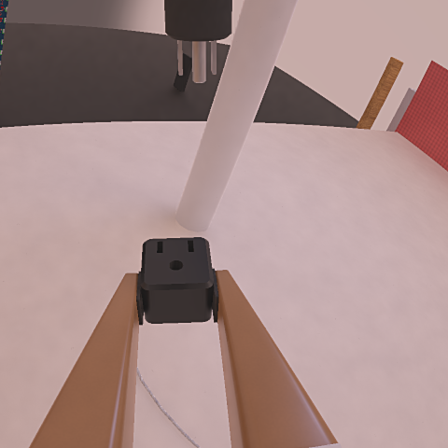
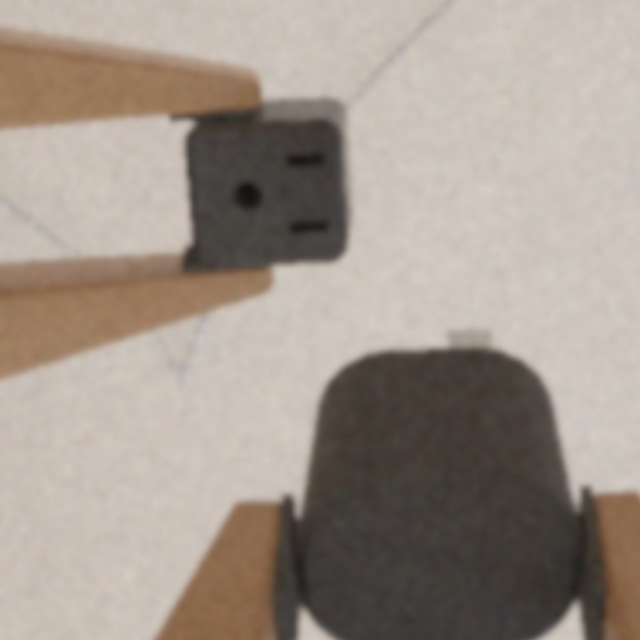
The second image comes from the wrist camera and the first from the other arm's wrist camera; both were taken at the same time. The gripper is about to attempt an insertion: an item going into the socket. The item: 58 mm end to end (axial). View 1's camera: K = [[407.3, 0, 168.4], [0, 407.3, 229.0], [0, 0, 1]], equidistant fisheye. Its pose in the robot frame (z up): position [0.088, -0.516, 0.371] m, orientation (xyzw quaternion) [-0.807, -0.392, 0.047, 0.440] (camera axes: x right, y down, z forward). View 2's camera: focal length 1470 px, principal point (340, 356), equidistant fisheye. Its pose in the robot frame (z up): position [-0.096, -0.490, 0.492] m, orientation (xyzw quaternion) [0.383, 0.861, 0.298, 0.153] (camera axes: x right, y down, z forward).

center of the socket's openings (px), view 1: (175, 255)
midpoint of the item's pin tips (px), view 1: (198, 76)
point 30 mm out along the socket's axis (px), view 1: (173, 192)
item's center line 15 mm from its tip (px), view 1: (197, 38)
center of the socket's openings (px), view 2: (279, 195)
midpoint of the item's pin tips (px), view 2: (434, 375)
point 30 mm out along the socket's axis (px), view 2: (263, 242)
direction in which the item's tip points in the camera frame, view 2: [0.05, -0.36, 0.93]
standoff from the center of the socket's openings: 64 mm
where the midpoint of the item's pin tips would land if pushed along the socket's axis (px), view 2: (430, 245)
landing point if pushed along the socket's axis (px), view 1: (197, 213)

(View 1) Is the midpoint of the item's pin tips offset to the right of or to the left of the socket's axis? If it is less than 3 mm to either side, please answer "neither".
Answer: right

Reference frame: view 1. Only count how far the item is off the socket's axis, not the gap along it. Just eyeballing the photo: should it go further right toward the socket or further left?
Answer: It should go further left.

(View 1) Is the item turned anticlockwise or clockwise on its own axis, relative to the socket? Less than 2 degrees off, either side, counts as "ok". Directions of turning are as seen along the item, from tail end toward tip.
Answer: ok

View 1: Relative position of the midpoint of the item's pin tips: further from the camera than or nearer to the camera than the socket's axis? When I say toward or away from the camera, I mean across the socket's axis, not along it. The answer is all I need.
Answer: further

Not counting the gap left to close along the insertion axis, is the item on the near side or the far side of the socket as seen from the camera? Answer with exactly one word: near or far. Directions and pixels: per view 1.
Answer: far

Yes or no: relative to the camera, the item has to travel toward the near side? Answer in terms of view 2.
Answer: Yes

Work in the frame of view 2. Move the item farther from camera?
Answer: No

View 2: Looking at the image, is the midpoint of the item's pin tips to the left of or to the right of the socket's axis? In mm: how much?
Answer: 29 mm right

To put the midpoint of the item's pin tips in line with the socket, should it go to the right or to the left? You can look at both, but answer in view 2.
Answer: left
